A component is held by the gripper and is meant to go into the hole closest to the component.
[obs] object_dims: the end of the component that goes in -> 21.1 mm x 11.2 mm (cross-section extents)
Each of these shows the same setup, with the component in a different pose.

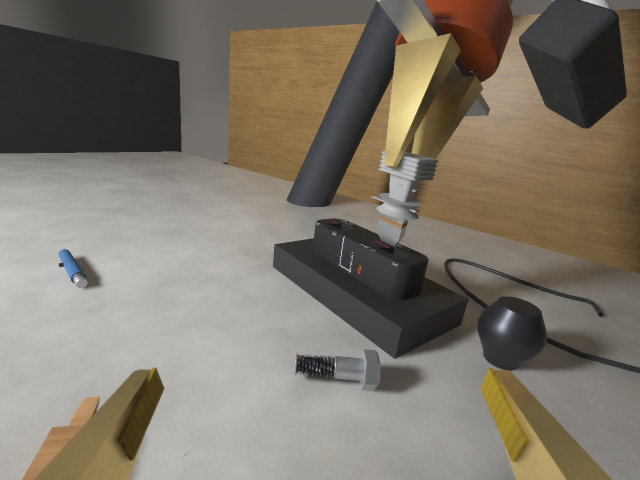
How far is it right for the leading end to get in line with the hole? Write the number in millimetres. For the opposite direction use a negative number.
5.2
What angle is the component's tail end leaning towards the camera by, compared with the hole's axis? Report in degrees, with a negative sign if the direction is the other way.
1.7
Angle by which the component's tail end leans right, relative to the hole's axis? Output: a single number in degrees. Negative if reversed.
1.2
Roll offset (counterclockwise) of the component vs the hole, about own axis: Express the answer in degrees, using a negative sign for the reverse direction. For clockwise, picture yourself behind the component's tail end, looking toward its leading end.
0.0
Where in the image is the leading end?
(390, 242)
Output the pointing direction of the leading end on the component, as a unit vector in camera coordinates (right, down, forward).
[-0.12, 0.92, 0.38]
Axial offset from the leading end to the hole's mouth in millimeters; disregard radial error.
6.6 mm

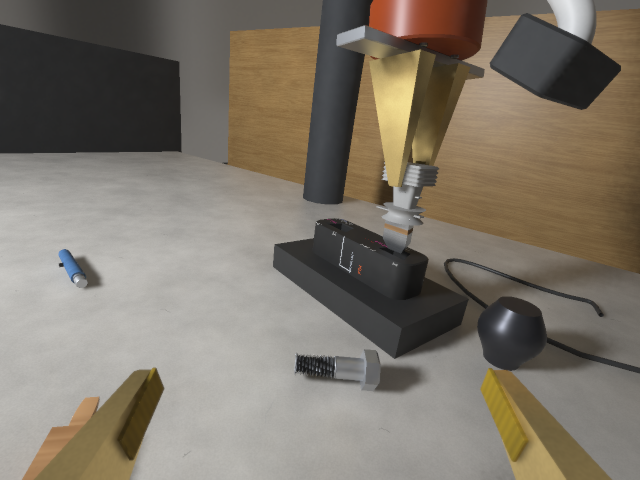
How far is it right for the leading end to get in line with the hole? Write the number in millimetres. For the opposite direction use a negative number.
-0.5
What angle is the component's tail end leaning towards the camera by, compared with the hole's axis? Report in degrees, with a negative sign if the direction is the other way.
-2.1
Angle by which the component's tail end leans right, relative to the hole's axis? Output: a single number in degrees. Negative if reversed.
-2.2
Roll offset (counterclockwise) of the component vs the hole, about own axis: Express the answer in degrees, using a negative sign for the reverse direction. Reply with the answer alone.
-0.5
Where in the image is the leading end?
(397, 250)
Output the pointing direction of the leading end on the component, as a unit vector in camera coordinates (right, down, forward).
[-0.08, 0.95, 0.31]
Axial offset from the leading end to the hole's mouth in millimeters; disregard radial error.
0.5 mm

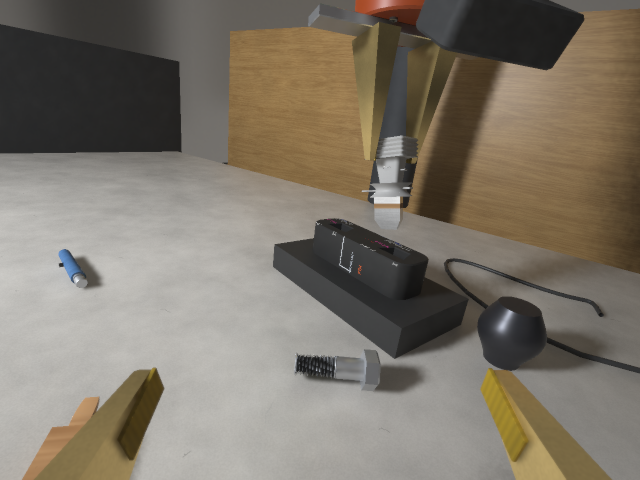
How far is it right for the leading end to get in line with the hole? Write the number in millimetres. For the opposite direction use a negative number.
6.7
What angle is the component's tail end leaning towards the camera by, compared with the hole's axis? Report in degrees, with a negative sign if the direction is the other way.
-10.0
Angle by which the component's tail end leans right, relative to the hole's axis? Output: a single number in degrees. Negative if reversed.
-11.0
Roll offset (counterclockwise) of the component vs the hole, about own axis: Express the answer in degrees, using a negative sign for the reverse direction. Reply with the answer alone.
8.0
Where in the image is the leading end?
(391, 229)
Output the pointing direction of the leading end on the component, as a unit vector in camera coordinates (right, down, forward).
[0.03, 0.99, 0.14]
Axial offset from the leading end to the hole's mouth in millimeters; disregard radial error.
15.8 mm

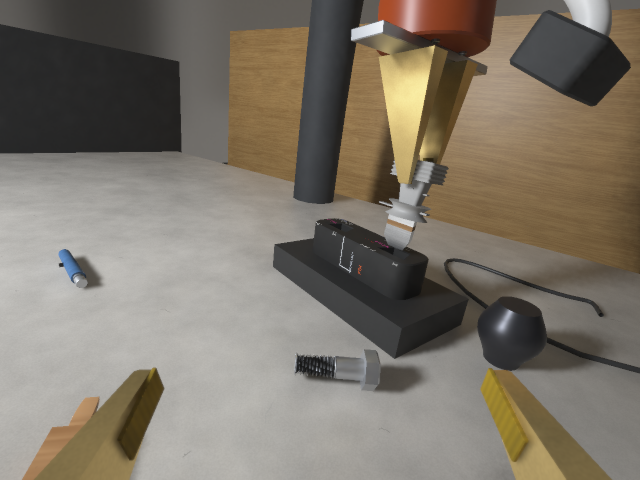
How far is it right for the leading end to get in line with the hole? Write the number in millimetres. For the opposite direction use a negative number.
-0.3
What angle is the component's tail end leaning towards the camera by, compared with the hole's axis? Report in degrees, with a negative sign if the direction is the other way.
-6.1
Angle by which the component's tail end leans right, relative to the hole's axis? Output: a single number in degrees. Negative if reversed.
3.9
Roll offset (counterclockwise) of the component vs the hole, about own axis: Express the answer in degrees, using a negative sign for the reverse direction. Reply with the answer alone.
4.9
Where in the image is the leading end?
(397, 247)
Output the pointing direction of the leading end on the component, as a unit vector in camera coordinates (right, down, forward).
[-0.20, 0.94, 0.26]
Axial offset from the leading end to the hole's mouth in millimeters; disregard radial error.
3.4 mm

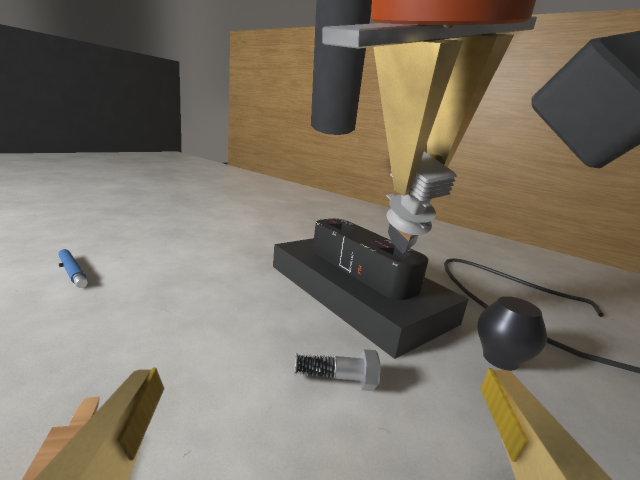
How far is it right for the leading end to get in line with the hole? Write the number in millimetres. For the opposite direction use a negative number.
-2.7
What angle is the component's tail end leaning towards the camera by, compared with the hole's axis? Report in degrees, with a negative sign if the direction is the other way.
20.0
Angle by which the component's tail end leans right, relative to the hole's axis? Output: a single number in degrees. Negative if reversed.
3.0
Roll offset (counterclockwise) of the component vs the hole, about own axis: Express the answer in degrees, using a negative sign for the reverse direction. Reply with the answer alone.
-11.2
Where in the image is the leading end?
(401, 247)
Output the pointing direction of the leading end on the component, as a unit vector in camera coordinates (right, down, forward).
[-0.06, 0.76, 0.65]
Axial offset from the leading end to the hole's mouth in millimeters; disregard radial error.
9.0 mm

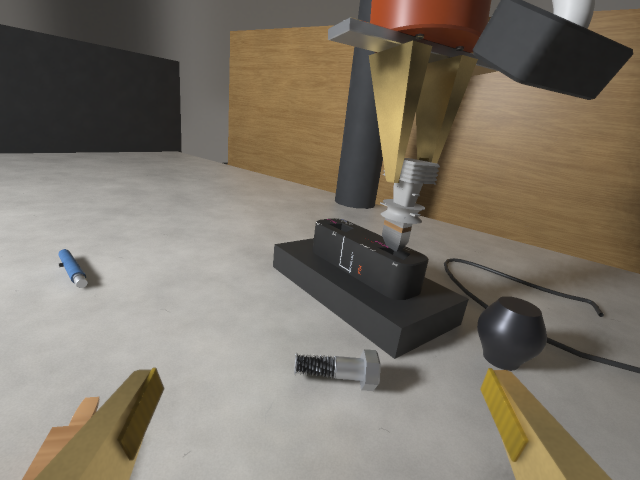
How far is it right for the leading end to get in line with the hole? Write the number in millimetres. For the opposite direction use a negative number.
1.3
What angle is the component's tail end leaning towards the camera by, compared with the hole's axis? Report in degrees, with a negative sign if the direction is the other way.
-1.7
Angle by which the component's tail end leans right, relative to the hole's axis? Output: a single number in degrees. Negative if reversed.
-0.4
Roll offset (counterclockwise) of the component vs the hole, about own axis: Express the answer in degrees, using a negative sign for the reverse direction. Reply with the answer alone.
-13.8
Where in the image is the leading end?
(394, 248)
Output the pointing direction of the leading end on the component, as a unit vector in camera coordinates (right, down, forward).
[-0.11, 0.94, 0.32]
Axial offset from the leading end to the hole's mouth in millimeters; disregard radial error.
3.5 mm

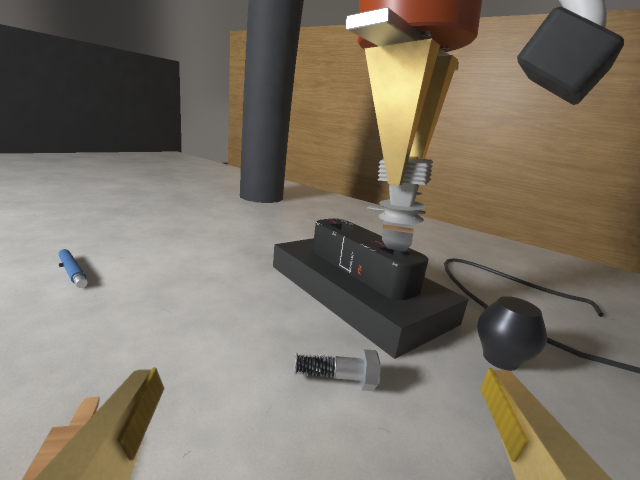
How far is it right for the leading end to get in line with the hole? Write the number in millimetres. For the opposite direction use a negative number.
-0.5
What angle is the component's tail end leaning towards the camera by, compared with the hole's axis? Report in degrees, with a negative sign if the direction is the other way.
3.0
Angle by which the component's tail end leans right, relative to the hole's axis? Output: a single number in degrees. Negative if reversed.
-5.3
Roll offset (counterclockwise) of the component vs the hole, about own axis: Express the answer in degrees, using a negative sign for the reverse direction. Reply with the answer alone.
26.5
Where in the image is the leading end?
(397, 248)
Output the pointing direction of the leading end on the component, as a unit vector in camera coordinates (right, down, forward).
[-0.01, 0.93, 0.37]
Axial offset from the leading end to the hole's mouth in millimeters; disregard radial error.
3.7 mm

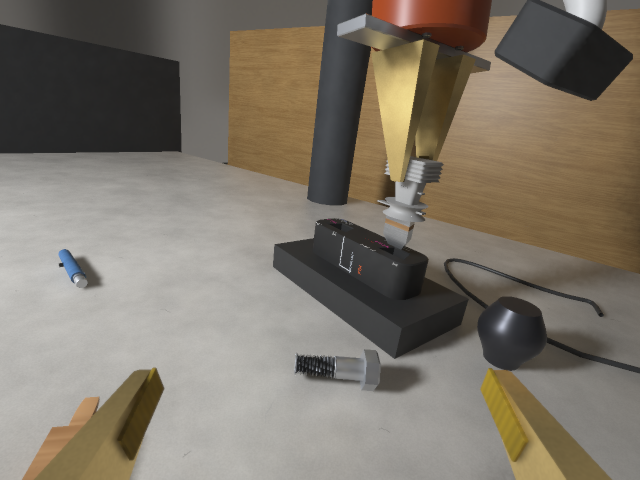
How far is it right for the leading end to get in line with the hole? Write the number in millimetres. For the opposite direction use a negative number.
0.0
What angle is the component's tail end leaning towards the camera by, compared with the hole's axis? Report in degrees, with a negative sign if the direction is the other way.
0.0
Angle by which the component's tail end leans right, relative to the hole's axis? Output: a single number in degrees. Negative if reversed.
0.0
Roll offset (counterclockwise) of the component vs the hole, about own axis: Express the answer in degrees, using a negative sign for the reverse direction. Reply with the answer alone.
0.0
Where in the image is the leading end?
(397, 246)
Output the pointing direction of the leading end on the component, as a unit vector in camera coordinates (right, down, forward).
[-0.11, 0.93, 0.35]
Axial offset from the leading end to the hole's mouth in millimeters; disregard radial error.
4.5 mm
